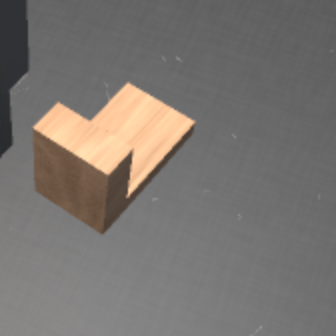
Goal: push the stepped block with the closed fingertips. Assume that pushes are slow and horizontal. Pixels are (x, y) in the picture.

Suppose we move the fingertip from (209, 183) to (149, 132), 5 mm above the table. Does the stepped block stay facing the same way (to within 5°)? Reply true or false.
false
